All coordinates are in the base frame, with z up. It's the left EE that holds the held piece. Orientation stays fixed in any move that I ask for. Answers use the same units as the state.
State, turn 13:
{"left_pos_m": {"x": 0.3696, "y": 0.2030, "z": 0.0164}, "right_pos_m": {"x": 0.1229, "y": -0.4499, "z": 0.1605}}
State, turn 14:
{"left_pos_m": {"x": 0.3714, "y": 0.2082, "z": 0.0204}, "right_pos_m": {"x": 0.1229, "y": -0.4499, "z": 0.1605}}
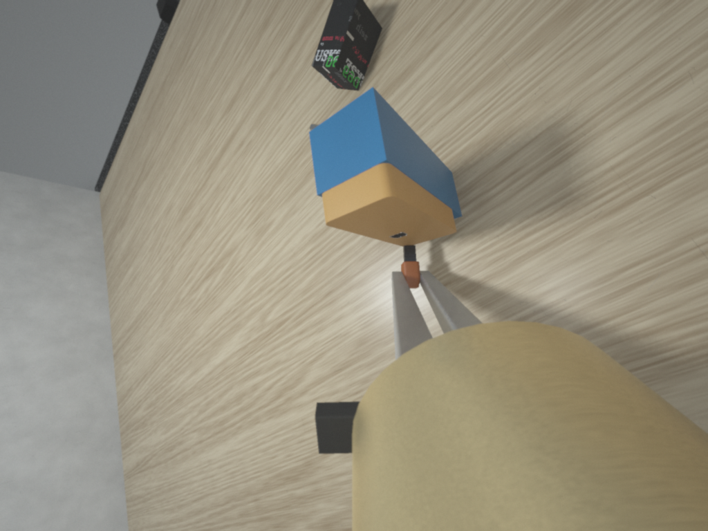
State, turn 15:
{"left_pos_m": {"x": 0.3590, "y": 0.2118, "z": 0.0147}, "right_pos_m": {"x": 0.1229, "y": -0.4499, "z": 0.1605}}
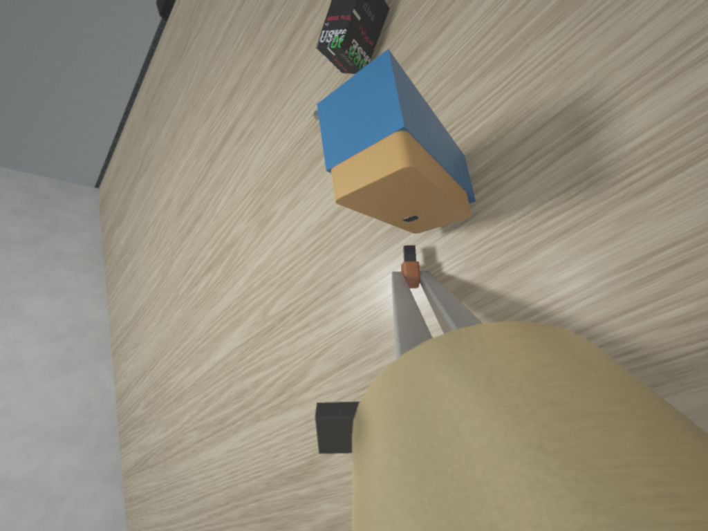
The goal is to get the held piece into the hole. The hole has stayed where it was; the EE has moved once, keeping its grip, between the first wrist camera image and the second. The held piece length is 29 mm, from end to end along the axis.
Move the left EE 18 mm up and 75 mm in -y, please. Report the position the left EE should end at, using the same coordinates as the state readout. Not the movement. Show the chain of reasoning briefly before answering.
Now at {"x": 0.3590, "y": 0.2118, "z": 0.0147}
Move by {"x": 0.0000, "y": -0.0750, "z": 0.0180}
x: 0.3590 + 0.0000 = 0.3590
y: 0.2118 - 0.0750 = 0.1368
z: 0.0147 + 0.0180 = 0.0327
So: {"x": 0.3590, "y": 0.1368, "z": 0.0327}
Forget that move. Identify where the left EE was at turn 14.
{"x": 0.3714, "y": 0.2082, "z": 0.0204}
